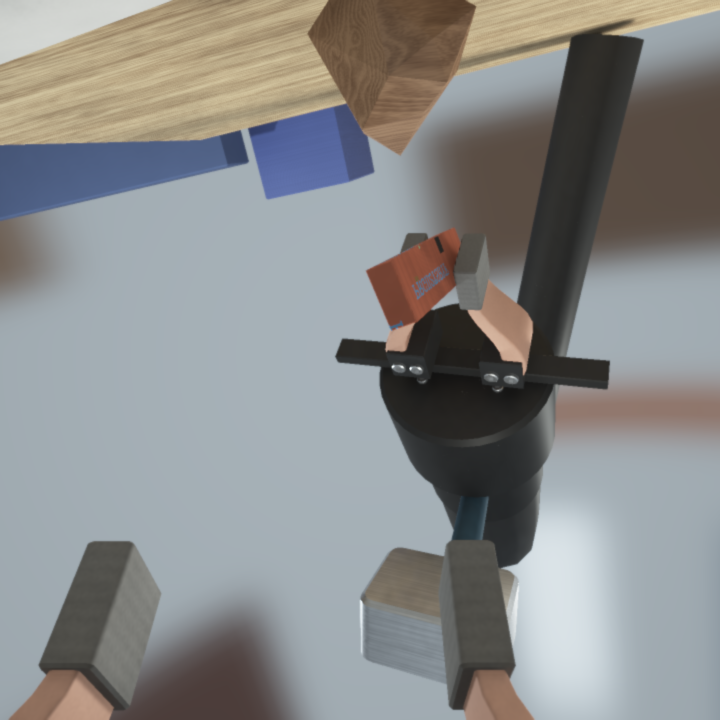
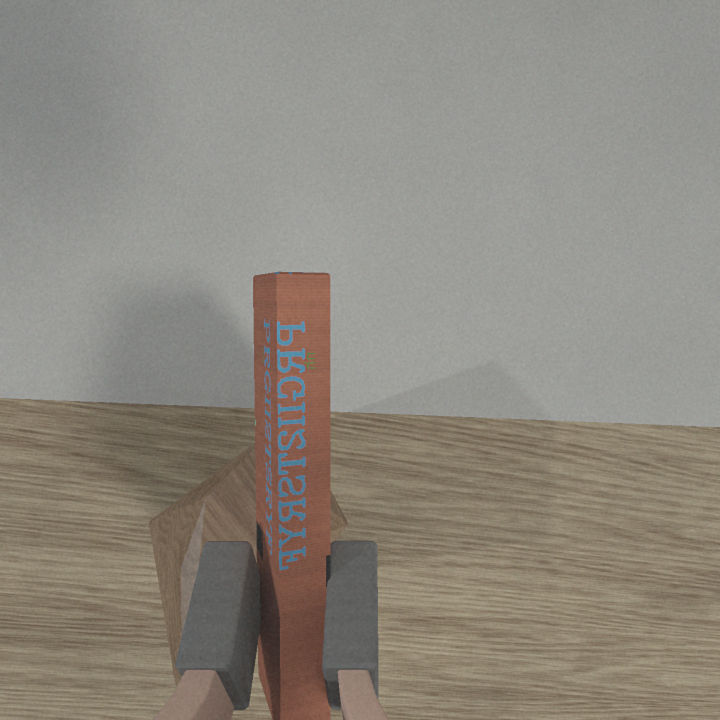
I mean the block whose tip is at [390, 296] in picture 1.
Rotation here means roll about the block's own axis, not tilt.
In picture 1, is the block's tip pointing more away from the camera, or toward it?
Toward
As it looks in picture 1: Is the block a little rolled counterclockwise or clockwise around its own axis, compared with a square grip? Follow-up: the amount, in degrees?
22.5 deg counterclockwise
